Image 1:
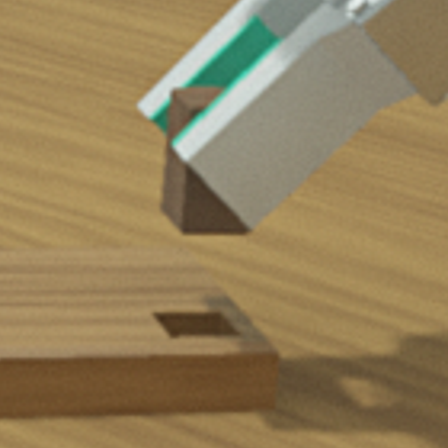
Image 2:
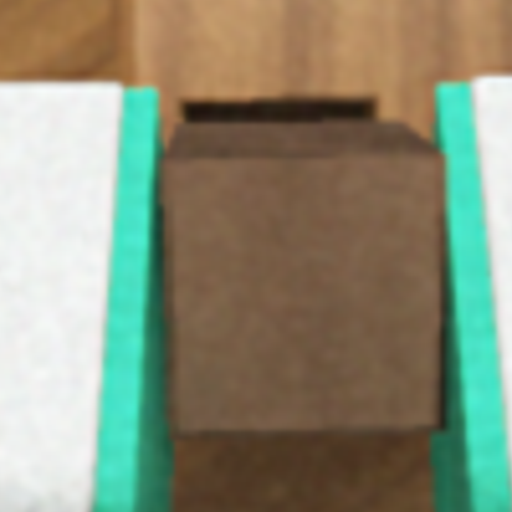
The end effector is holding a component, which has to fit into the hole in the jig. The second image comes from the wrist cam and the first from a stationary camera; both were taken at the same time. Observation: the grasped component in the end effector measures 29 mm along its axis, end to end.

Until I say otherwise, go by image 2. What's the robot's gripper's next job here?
It's lined up and straight, so guide it straight in.
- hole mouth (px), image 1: (196, 323)
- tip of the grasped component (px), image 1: (205, 224)
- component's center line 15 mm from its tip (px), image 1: (211, 158)
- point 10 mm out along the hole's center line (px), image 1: (200, 280)
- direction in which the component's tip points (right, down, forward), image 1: [-0.08, 0.99, 0.10]
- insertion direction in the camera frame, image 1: [-0.08, 0.99, 0.10]
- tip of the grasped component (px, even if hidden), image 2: (290, 232)
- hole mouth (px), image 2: (280, 196)
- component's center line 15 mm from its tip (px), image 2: (297, 263)
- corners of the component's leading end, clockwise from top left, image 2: (184, 131), (391, 128), (393, 331), (189, 335)
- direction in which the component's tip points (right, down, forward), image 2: [-0.02, -0.03, 1.00]
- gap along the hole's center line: 23.0 mm
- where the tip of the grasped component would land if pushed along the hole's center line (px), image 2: (280, 196)
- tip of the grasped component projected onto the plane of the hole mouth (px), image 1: (196, 323)
